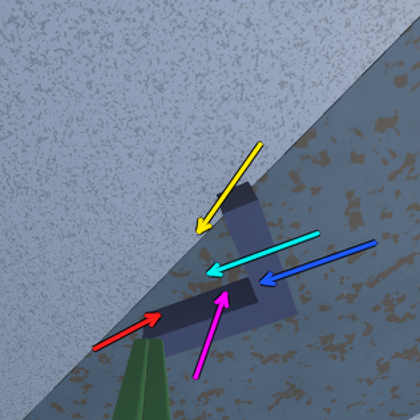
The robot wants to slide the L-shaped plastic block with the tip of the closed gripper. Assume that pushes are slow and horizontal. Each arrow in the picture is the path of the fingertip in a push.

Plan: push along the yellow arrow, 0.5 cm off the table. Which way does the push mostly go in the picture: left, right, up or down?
down

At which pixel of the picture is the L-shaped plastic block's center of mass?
(229, 288)

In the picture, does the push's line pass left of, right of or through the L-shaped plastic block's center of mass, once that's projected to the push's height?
Left of it

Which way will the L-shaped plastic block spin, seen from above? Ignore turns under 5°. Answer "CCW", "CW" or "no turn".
CCW
